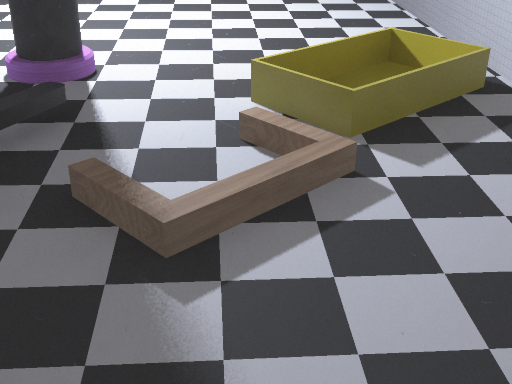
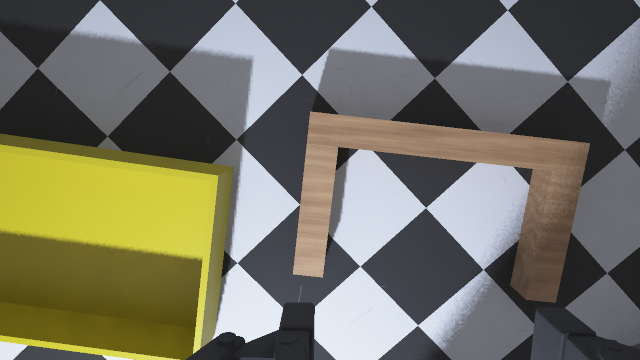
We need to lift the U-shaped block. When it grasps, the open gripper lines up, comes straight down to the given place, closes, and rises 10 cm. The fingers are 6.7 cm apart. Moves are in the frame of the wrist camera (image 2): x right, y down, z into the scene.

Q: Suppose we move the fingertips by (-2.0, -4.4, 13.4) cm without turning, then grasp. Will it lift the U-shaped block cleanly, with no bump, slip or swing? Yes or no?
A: Yes
